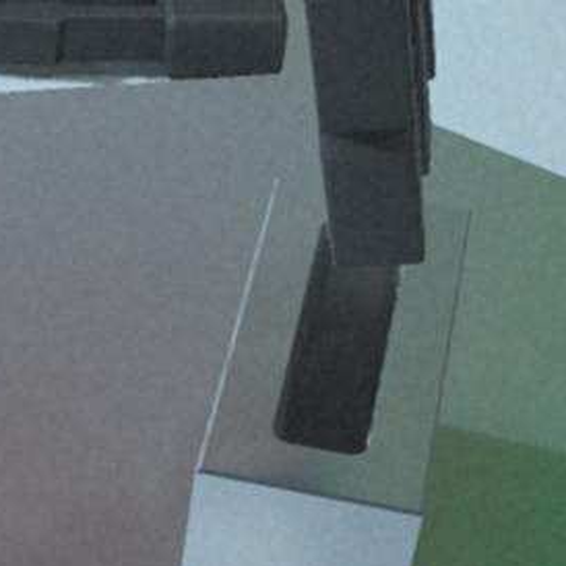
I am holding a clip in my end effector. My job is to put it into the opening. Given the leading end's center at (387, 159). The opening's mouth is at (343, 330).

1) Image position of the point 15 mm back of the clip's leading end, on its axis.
(375, 18)

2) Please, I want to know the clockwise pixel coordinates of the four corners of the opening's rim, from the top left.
(323, 216), (410, 231), (366, 458), (268, 439)

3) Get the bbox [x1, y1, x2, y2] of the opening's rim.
[268, 216, 410, 458]

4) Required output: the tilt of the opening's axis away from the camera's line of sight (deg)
51 degrees

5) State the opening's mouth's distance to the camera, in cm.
22.1 cm

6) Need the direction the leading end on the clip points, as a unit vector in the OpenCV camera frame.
[0.23, 0.71, 0.67]

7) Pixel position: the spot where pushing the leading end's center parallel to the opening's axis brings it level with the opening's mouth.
(347, 357)

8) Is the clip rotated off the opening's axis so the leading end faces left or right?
right

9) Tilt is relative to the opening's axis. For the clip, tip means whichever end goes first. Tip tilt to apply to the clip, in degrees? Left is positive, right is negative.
+13°

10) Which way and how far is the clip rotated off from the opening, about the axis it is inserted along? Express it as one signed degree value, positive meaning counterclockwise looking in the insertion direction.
+4°

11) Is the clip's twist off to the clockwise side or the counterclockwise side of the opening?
counterclockwise

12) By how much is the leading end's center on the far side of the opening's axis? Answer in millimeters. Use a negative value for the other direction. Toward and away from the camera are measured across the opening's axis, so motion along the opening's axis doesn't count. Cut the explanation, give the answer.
-4.1

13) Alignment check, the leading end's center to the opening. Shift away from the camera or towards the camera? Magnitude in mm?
away, 4.1 mm
